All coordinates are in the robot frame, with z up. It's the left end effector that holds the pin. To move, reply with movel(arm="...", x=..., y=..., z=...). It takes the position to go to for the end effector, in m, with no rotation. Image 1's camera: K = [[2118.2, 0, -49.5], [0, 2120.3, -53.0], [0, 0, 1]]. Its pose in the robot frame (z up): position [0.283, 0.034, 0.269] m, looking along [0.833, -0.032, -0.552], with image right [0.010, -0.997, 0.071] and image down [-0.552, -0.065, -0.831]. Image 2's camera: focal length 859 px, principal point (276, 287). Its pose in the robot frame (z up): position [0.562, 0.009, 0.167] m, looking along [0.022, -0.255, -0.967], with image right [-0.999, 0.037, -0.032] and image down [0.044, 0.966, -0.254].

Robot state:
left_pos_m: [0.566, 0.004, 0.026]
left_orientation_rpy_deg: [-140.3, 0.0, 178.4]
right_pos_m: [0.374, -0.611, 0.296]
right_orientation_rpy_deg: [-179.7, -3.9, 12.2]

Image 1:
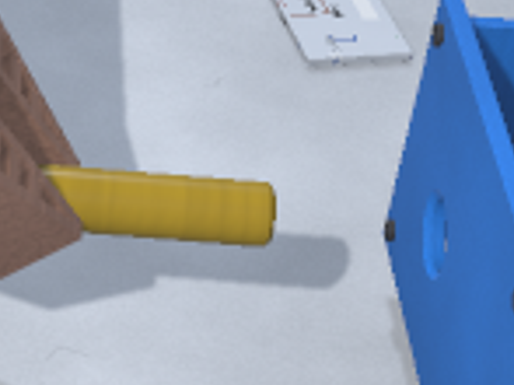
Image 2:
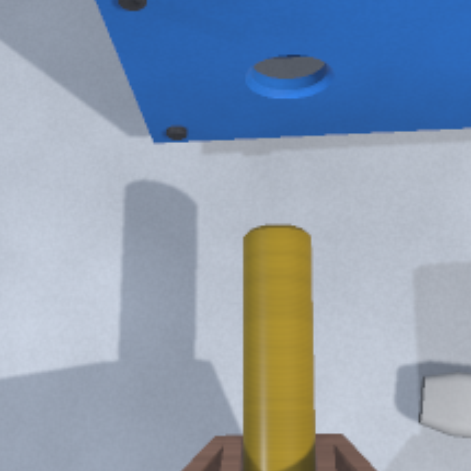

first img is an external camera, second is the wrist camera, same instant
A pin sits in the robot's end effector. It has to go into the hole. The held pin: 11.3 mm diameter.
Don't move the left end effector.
movel(arm="left", x=0.566, y=0.004, z=0.026)
